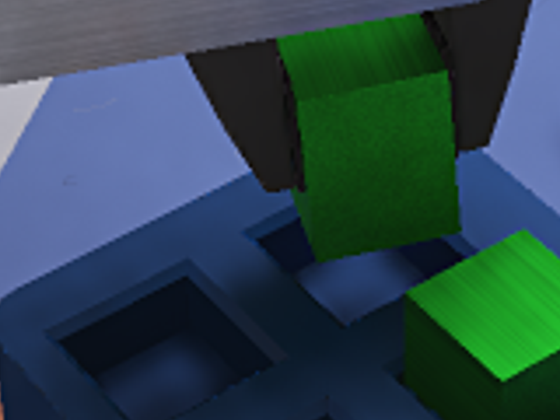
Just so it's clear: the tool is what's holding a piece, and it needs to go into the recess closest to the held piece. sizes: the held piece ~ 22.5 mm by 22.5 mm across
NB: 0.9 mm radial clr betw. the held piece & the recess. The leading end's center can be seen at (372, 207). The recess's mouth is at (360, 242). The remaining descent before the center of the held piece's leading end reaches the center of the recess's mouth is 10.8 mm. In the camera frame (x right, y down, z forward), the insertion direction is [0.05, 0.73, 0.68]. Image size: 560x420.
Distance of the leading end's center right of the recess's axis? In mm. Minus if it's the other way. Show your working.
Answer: Leading end at (372, 207), recess at (360, 242)
Gap along the axis ≈ 10.8 mm
Pushed straight in, it lands at (372, 257)
Its miss has a component of 12.4 px right
Scale that way ≈ 6.33 px/mm
Offset = 12.4 / 6.33 = 2.0 mm
So: 2.0
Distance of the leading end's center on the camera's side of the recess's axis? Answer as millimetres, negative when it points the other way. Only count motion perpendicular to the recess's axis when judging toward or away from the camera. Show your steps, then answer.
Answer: Leading end at (372, 207), recess at (360, 242)
Gap along the axis ≈ 10.8 mm
Pushed straight in, it lands at (372, 257)
Its miss has a component of 14.7 px towards the camera
Scale that way ≈ 4.37 px/mm
Offset = 14.7 / 4.37 = 3.4 mm
So: 3.4
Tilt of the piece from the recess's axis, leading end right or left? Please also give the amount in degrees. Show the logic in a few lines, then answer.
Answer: Leading end at (372, 207)
20 mm back along its center line: (360, 100)
If it were straight, that would be at (371, 109)
The difference has a component of 11.0 px left
At about 6.68 px/mm, that's 11.0 / 6.68 = 1.6 mm
Its top leans asin(1.6 / 20) = 5° that way, so its leading end points right
So: right, 5 degrees
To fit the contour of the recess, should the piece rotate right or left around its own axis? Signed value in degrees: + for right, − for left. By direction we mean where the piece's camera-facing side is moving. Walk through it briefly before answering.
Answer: Across its leading end, its midline runs from (301, 222) to (442, 192)
Matched to the recess, that would run from (313, 237) to (429, 177)
So it's rolled about 23° left
So: 23
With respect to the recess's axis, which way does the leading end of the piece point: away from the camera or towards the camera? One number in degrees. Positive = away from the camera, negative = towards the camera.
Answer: -7
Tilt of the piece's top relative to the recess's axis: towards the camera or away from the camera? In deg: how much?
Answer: away, 7 degrees
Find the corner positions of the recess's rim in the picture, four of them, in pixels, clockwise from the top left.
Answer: (254, 232), (375, 171), (467, 252), (344, 318)
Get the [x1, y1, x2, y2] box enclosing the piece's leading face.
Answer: [286, 152, 461, 263]
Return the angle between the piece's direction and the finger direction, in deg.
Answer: 0 degrees
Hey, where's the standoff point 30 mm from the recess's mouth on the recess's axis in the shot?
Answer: (358, 98)
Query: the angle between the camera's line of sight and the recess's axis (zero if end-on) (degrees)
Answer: 46 degrees
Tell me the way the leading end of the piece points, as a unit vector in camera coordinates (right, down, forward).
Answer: [0.13, 0.80, 0.59]
